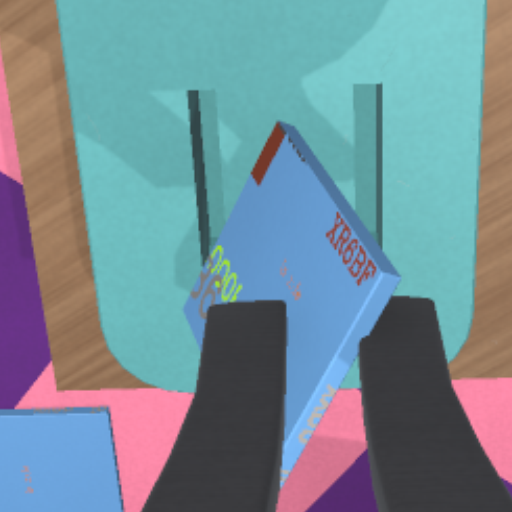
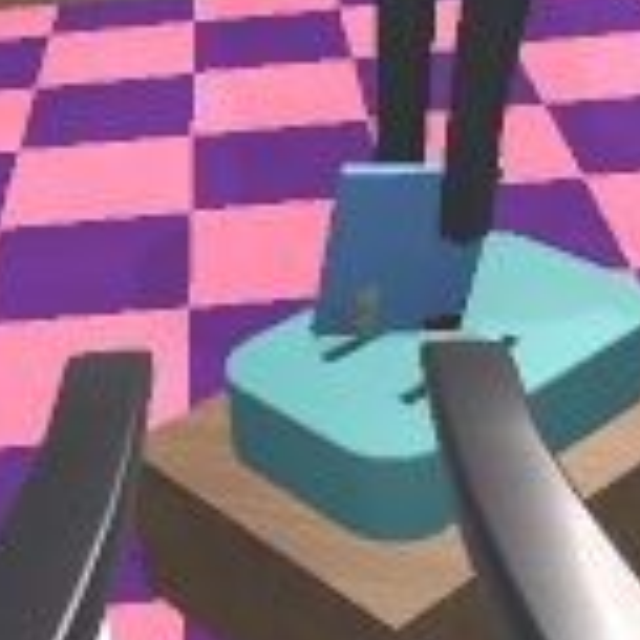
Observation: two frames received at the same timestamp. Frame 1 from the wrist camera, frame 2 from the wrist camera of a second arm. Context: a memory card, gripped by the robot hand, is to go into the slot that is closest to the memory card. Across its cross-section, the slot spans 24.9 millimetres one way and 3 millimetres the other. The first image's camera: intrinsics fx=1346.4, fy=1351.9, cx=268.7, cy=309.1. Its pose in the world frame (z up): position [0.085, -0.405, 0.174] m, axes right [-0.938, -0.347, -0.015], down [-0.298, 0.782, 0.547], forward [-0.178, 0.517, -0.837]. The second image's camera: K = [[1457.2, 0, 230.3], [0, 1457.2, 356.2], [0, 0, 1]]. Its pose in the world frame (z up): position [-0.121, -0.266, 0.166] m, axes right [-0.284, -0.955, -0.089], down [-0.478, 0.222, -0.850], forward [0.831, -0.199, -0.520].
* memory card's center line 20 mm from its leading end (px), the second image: [407, 232]
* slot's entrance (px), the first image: [209, 196]
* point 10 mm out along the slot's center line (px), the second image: [378, 275]
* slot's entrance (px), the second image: [381, 330]
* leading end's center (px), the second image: [385, 329]
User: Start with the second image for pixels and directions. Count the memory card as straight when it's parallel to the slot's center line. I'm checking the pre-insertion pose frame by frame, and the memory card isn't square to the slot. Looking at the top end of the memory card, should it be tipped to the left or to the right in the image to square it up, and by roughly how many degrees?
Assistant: To the left, about 11°
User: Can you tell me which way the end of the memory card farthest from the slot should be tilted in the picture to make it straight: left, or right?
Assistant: Left
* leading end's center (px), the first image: [236, 219]
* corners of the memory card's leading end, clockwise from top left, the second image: [309, 328], [455, 321], [459, 330], [312, 338]
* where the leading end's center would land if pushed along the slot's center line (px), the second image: [385, 340]
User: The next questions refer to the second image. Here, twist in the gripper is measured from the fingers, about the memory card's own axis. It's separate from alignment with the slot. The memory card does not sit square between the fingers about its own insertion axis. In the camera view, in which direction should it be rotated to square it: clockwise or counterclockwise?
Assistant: Counterclockwise
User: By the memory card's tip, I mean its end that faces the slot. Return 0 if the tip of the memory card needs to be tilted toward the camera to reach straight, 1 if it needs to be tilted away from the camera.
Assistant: 0
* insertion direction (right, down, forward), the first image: [0.02, -0.55, 0.84]
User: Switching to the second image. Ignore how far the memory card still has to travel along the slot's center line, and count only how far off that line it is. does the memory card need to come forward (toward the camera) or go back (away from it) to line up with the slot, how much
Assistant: back, 3 mm
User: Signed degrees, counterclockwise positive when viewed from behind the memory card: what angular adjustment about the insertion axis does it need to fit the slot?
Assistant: +30
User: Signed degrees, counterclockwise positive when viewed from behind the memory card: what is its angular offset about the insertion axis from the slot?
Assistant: -30
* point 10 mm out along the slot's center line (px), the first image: [204, 243]
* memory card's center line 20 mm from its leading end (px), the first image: [289, 316]
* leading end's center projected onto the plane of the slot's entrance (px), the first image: [237, 210]
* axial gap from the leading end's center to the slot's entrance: 2 mm
